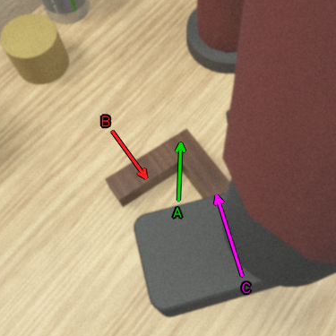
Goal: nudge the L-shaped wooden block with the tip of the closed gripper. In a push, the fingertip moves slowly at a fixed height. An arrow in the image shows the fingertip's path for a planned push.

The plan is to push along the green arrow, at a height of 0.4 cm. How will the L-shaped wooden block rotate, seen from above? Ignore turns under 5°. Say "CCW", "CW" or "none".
CW
